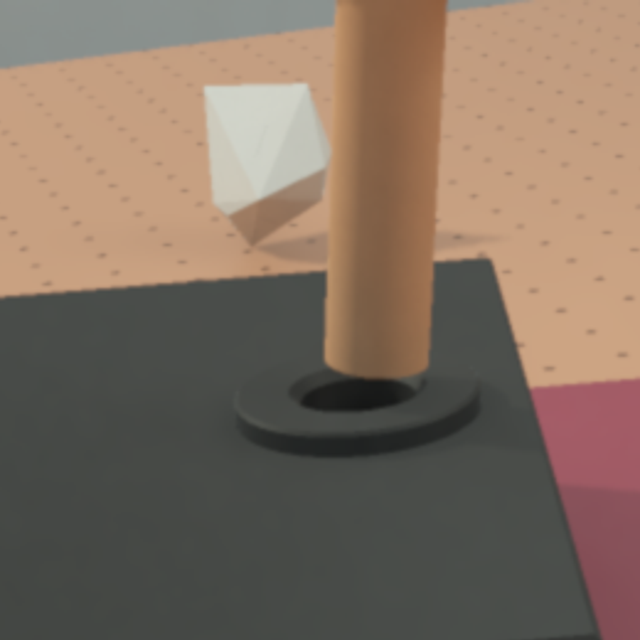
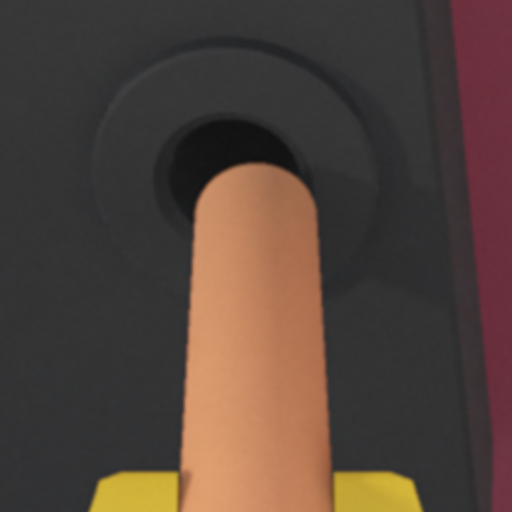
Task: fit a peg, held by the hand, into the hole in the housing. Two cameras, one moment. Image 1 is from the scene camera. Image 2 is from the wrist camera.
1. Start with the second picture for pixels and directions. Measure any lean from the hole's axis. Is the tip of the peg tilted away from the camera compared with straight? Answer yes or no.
yes
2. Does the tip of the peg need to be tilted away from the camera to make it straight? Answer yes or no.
no
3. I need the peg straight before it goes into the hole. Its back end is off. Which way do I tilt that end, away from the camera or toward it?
Away from the camera.
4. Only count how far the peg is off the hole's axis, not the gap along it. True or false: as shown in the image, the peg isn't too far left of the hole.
True
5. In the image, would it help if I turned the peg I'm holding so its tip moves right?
Yes
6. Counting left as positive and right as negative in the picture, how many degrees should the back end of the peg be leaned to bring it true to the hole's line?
6.8°
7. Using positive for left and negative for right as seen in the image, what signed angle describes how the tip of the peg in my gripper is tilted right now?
6.8°
